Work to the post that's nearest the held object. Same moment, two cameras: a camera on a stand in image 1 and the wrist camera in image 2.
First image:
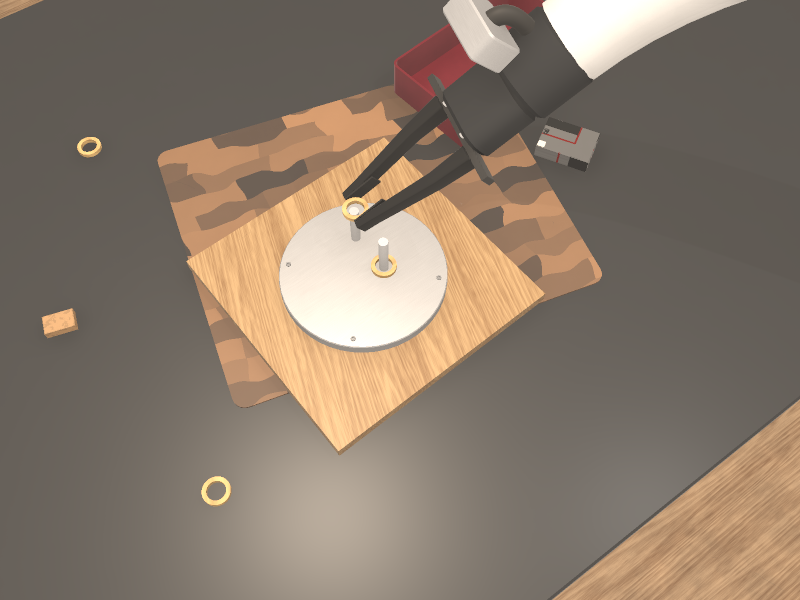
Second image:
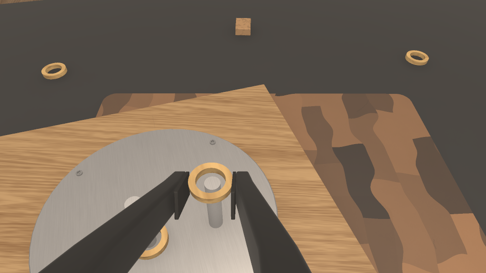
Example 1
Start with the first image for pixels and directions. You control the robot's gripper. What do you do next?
It's lined up and straight, so push it straight on.
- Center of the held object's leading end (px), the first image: (355, 211)
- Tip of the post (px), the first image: (353, 211)
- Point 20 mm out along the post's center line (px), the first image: (352, 197)
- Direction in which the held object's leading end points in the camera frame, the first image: [0.00, 0.49, 0.87]
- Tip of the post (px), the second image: (212, 182)
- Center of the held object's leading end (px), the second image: (211, 184)
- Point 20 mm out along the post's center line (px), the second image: (210, 158)
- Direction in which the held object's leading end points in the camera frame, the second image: [-0.01, 0.68, 0.73]
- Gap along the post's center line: 0 mm
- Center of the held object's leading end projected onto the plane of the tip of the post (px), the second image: (211, 185)
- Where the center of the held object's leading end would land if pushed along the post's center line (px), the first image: (355, 211)
